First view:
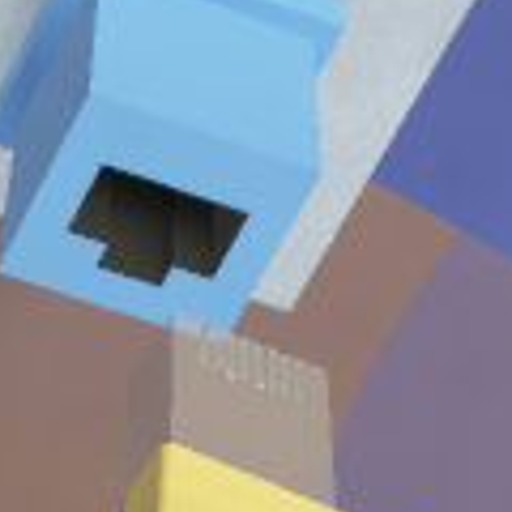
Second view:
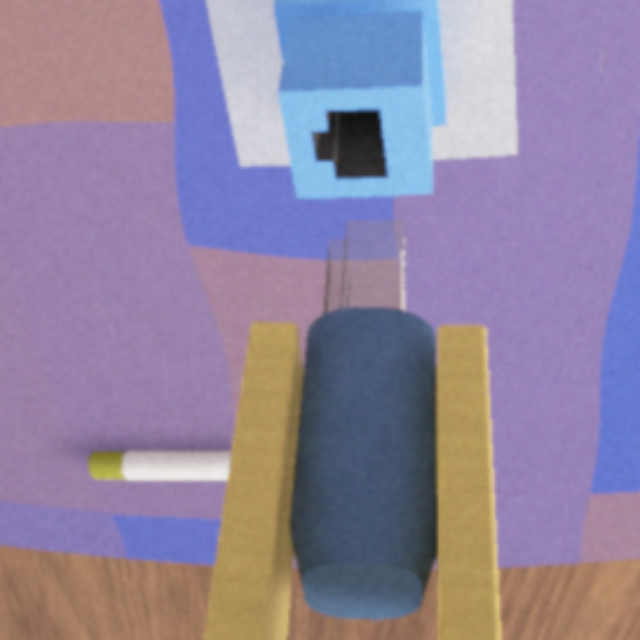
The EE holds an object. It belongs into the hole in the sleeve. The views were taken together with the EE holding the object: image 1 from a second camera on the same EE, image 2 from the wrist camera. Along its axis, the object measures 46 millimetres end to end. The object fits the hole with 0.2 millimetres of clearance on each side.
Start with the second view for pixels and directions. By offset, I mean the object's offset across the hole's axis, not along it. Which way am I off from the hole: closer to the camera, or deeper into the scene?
Deeper into the scene.
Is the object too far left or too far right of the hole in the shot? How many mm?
Right, 3.1 mm
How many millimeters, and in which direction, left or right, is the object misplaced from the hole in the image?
3.1 mm, right
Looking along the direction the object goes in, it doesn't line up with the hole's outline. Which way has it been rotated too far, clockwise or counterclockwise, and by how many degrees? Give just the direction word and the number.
clockwise 4
